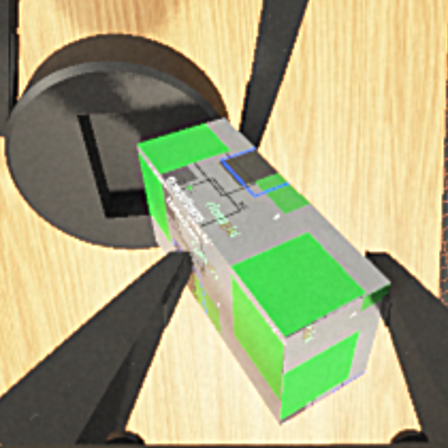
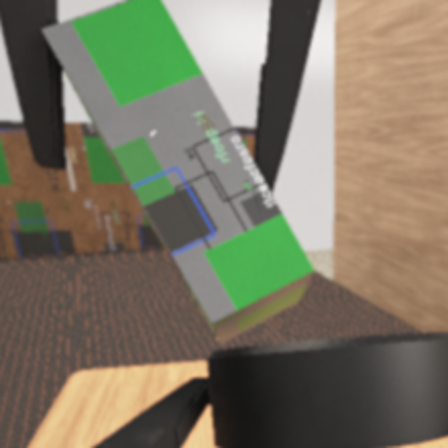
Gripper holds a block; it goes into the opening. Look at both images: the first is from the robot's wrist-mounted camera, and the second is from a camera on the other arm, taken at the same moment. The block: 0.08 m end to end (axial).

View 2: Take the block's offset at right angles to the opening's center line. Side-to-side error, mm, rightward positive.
-17.0 mm

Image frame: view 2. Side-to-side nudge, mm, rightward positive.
17.0 mm

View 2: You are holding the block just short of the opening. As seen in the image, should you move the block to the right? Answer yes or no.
Yes

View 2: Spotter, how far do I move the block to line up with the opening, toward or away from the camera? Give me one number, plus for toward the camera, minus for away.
-1.8 mm

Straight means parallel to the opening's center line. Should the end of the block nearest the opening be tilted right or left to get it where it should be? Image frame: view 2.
left

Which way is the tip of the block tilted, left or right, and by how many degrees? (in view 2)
Right, 25.0 degrees
